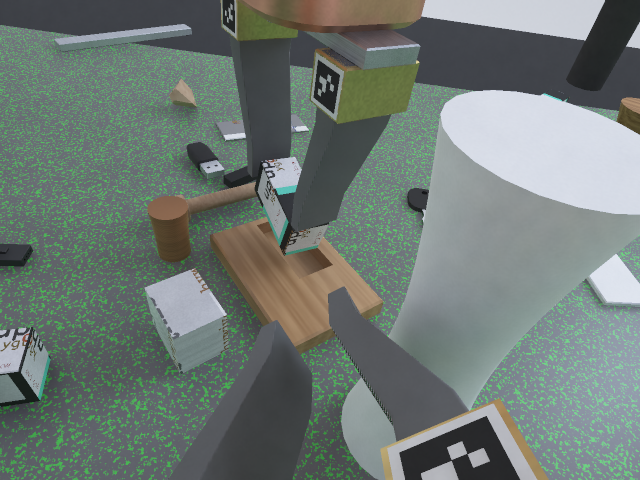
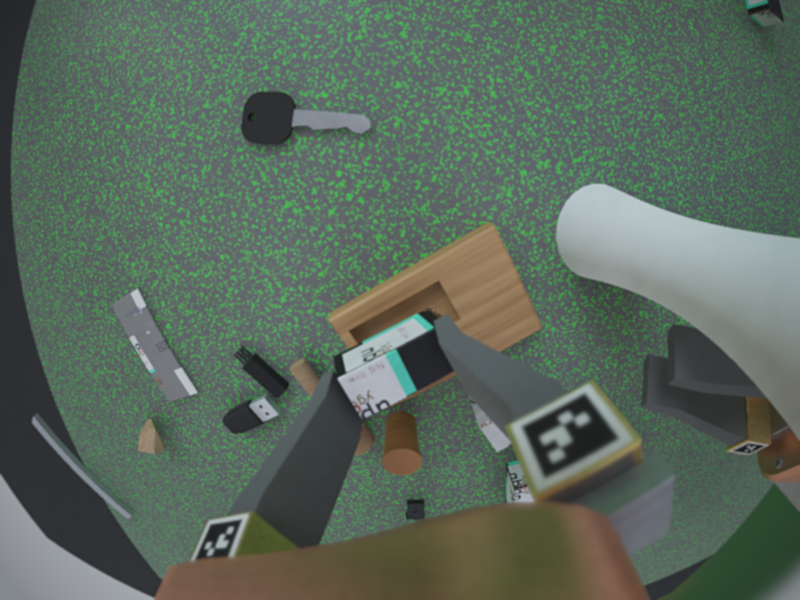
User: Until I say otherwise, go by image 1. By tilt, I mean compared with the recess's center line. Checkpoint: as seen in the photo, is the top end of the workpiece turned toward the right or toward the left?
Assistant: right
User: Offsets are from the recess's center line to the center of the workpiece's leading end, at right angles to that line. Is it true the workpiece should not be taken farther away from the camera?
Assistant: Yes
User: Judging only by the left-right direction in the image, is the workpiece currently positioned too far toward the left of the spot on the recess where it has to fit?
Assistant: Yes
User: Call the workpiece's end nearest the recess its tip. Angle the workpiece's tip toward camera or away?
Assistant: toward
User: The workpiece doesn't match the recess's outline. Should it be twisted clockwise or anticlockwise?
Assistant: anticlockwise
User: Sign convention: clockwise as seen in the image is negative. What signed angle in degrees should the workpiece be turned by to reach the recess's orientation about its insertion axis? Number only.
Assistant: 7
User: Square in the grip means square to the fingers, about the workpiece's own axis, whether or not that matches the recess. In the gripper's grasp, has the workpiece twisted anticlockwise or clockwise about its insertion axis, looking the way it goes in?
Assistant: Clockwise
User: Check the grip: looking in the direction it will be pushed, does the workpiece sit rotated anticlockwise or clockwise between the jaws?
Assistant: It sits rotated clockwise between the jaws.
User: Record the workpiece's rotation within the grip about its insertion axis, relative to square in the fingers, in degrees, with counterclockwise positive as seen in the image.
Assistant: -5°
